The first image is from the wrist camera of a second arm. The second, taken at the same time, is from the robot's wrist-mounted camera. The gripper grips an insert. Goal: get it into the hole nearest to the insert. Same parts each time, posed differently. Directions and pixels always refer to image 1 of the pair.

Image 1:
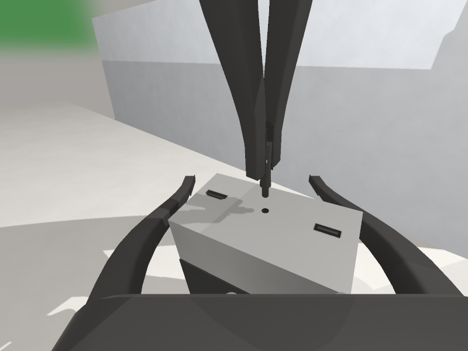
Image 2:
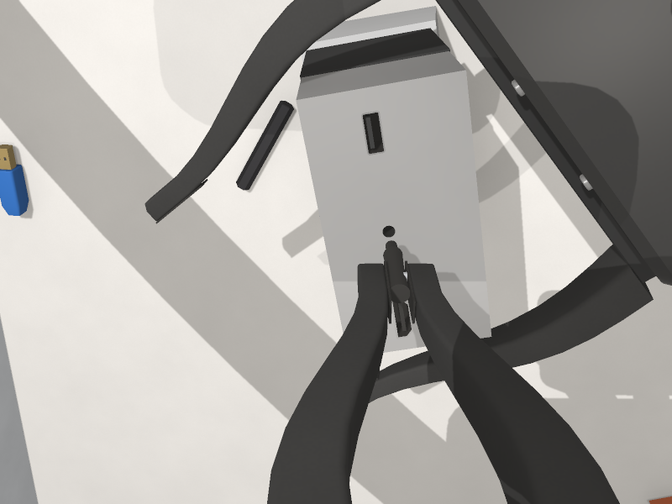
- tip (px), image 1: [265, 195]
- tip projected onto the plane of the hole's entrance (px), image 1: [265, 210]

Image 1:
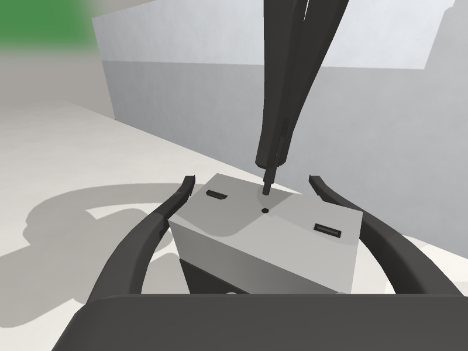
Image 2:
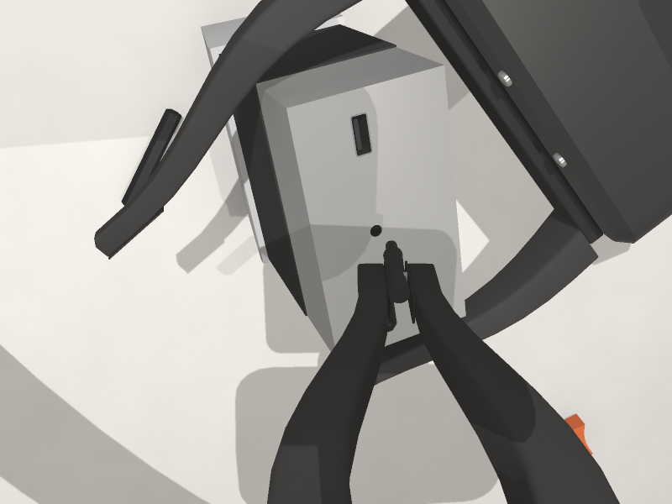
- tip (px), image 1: [265, 194]
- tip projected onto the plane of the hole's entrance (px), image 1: [265, 210]

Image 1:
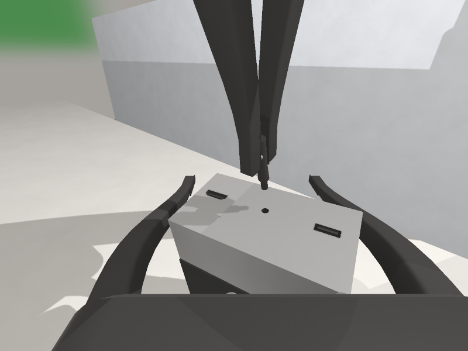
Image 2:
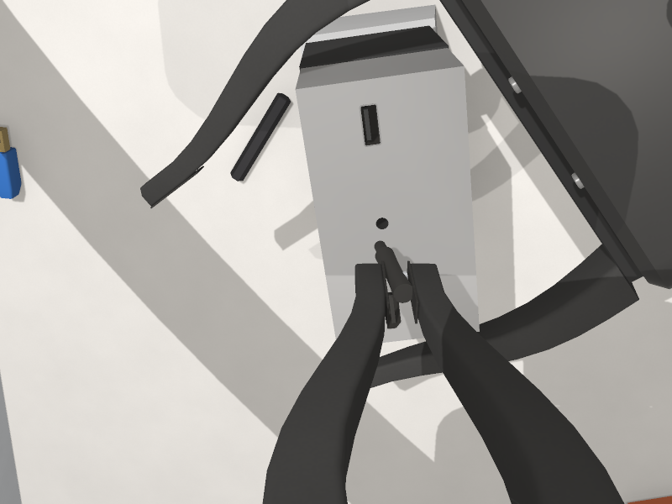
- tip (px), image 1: [264, 187]
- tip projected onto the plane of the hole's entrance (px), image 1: [264, 208]

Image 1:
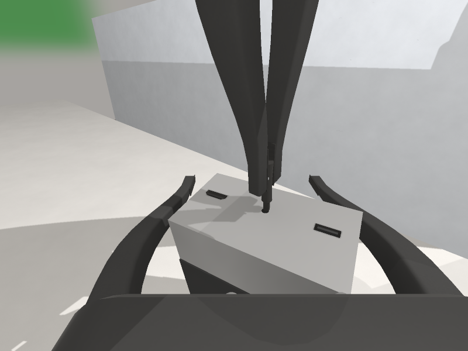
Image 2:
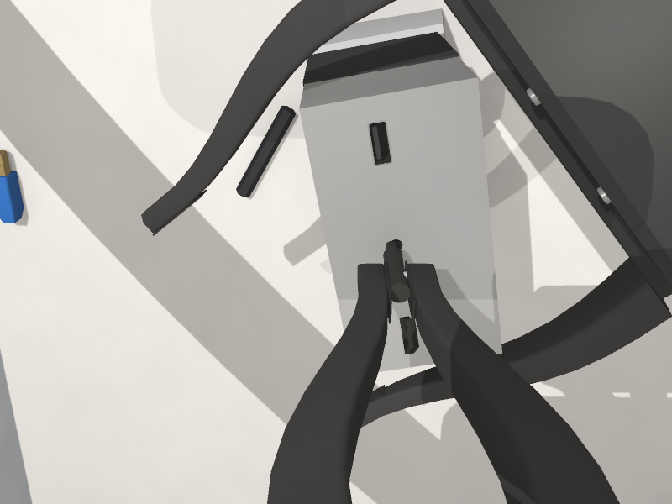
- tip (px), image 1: [266, 208]
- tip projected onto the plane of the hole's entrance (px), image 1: [266, 209]

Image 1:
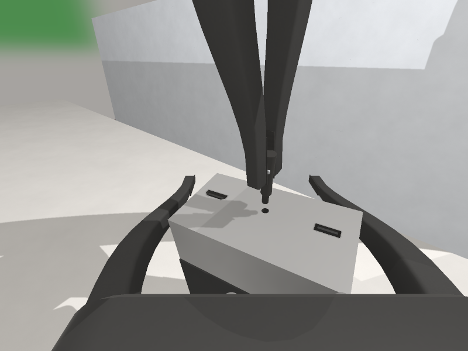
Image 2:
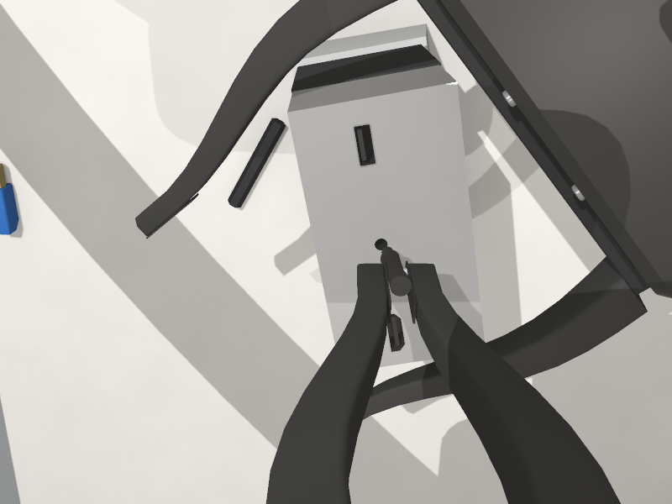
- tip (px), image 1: [265, 201]
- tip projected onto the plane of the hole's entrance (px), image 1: [264, 212]

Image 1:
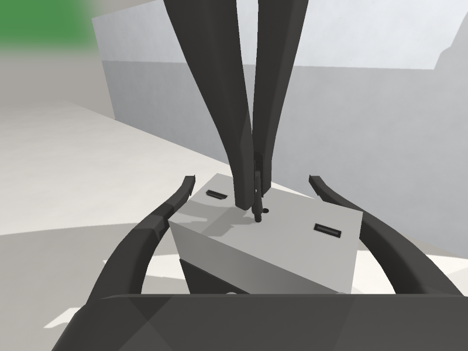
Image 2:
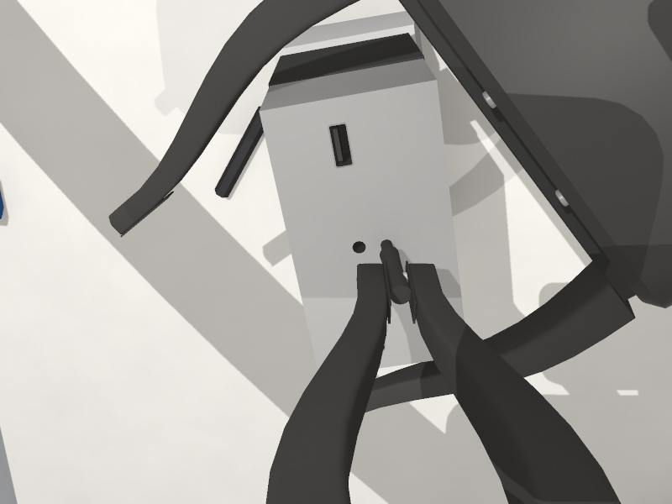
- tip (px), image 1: [258, 220]
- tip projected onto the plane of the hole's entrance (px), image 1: [258, 220]
